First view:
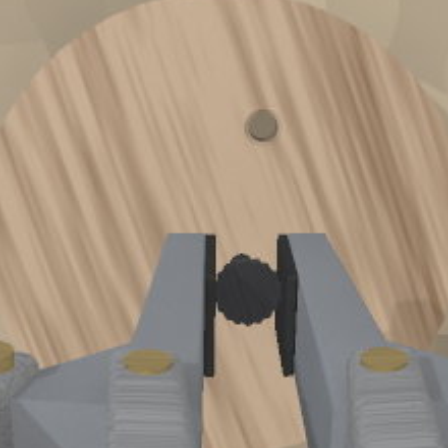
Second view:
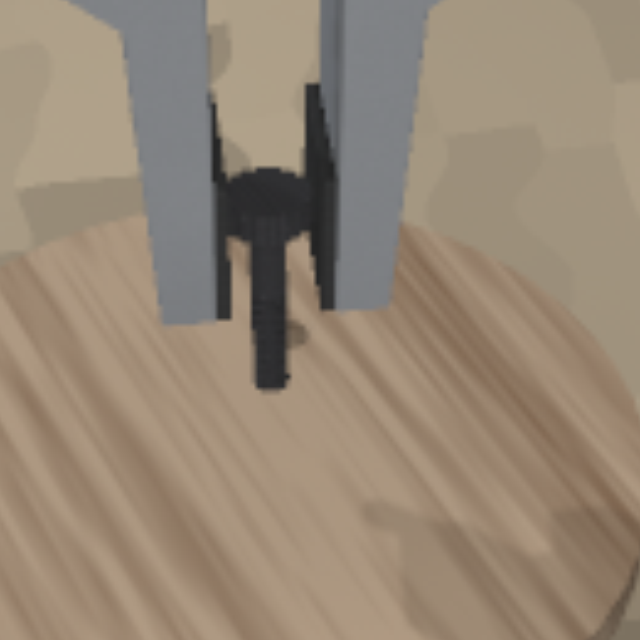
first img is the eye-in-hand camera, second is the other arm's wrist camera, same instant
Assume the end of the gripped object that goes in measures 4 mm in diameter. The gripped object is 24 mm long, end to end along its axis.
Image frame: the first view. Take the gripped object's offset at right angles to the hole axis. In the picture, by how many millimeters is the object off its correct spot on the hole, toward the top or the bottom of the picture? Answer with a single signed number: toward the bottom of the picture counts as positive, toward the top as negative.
+22.0 mm

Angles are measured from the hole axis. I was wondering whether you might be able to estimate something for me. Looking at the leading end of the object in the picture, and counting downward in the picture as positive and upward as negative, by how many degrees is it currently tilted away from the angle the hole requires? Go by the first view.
+6°

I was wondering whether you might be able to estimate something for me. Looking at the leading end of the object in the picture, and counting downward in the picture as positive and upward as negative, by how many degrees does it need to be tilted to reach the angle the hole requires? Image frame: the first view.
-6°

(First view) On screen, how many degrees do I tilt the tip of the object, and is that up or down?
6°, up

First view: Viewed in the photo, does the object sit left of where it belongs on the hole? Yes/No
Yes

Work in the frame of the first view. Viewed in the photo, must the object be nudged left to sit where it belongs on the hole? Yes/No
No

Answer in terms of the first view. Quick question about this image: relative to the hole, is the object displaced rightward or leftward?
It's displaced leftward.
